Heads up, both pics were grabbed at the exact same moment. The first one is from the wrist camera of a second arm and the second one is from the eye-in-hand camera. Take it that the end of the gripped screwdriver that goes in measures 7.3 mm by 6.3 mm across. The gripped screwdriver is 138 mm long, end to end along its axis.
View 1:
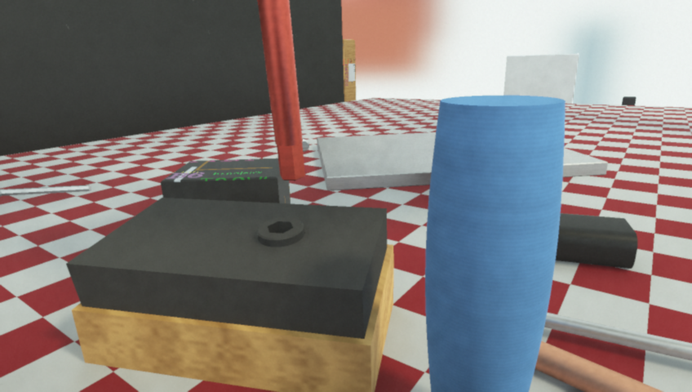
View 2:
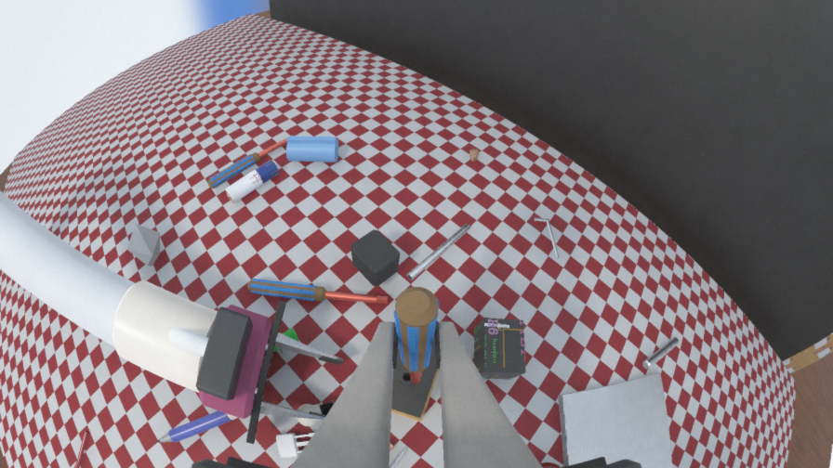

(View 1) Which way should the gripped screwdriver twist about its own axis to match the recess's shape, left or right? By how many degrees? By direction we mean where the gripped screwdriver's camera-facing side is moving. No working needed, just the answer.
Left, 1°

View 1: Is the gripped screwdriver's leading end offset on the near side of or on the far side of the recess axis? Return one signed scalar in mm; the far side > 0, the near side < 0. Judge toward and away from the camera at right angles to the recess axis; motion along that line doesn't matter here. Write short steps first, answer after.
Tip at [292, 176], recess at [280, 227]
Gap along the axis ≈ 11.7 mm
Pushed straight in, it lands at [297, 214]
Its miss has a component of 10.3 px to the far side
Scale that way ≈ 1.6 px/mm
Offset = 10.3 / 1.6 = 6.4 mm
So: +6.4

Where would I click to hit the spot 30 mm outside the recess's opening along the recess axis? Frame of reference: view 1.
[266, 118]

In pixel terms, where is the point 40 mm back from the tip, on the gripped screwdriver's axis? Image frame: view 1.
[275, 20]

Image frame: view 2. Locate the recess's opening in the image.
[406, 376]

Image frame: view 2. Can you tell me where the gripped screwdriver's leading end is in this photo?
[415, 380]

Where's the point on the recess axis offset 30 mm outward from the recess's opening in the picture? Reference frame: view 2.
[405, 368]

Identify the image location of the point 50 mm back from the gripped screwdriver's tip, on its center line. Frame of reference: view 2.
[416, 364]

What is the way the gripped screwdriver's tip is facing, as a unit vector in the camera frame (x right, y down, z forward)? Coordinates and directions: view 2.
[0.00, 0.61, 0.80]

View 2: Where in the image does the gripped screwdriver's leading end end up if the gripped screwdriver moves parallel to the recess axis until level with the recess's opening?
[415, 382]

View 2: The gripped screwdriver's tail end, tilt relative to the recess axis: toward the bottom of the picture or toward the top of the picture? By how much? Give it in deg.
0°

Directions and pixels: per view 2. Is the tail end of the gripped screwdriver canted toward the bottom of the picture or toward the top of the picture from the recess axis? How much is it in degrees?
0°
